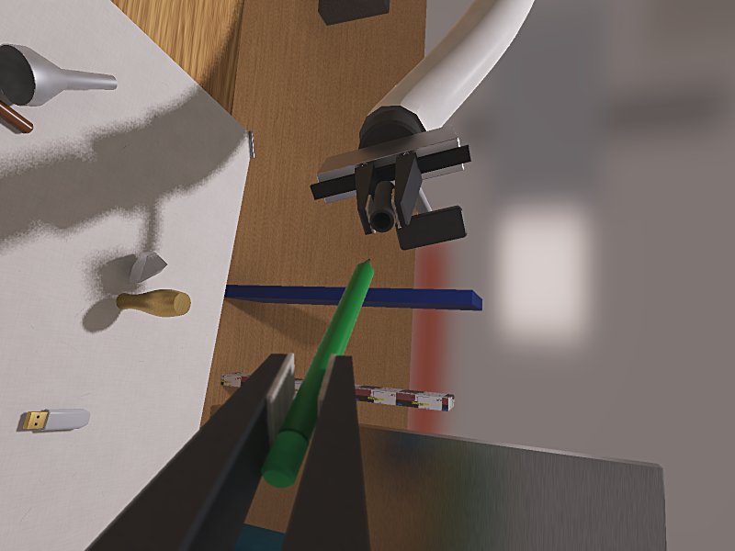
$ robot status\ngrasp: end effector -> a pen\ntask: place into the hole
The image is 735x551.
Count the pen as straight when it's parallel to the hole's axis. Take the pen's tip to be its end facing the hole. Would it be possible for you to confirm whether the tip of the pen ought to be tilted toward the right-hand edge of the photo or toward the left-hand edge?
It ought to be tilted toward the left-hand edge.
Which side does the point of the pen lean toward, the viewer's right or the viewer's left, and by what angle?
The viewer's right, 7°
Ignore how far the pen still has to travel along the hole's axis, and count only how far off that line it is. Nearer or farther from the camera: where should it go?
farther
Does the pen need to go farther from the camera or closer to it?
Farther from the camera, by 2.0 mm.
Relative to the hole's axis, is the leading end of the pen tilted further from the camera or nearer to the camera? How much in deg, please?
1 degree nearer
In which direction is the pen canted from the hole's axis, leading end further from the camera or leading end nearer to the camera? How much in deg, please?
1 degree nearer
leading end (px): [369, 259]
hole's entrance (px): [381, 221]
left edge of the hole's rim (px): [373, 220]
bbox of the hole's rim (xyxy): [373, 213, 390, 229]
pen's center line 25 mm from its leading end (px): [358, 286]
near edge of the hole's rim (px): [383, 213]
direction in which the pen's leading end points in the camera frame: [0.18, -0.49, 0.86]
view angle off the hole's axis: 23 degrees
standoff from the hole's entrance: 53.4 mm
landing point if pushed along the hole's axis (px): [376, 217]
